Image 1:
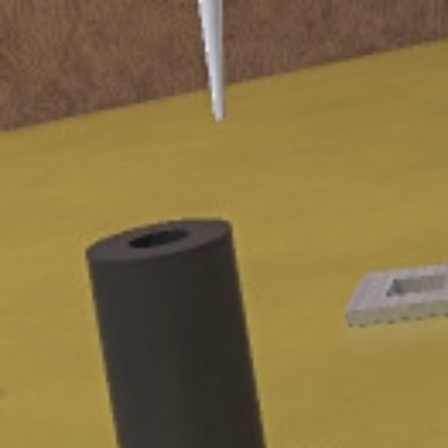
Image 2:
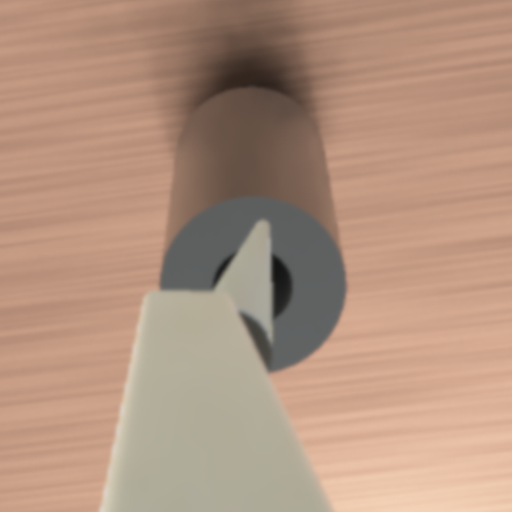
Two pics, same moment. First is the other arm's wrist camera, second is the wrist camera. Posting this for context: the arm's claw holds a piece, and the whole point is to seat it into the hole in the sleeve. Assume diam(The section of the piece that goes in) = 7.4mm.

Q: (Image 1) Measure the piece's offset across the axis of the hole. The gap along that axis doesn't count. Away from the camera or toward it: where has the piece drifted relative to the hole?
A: Away from it
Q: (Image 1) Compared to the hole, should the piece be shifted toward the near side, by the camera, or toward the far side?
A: Toward the near side, 1.8 mm.
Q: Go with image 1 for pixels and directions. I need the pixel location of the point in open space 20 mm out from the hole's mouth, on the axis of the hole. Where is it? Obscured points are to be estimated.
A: [138, 113]
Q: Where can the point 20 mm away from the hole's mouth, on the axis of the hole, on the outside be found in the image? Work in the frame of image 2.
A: [253, 342]
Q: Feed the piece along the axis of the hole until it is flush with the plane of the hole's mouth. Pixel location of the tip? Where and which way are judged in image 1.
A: [236, 221]
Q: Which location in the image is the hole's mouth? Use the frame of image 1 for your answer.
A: [158, 238]
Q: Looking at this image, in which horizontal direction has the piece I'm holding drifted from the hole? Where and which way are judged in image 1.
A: To the right.
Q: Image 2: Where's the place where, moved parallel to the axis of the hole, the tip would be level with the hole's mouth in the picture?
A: [261, 188]
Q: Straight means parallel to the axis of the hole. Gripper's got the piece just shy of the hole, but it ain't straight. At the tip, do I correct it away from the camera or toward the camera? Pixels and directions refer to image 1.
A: Away
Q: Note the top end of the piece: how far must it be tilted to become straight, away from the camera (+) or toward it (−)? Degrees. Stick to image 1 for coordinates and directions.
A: -5°
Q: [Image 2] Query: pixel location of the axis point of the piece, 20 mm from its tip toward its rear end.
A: [252, 264]
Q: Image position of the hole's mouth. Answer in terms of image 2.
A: [252, 287]
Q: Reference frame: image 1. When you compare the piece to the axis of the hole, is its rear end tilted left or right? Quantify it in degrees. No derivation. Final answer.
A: 4 degrees right
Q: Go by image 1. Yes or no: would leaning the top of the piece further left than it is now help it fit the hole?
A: yes
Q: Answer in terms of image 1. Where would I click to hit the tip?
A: [220, 119]
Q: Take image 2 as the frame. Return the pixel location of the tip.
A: [262, 226]
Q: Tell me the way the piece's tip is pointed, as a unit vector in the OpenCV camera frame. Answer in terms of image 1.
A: [0.08, 1.00, 0.02]
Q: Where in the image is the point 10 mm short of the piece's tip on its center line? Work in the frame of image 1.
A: [215, 55]
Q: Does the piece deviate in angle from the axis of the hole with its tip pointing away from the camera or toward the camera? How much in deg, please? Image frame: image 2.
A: 5 degrees away
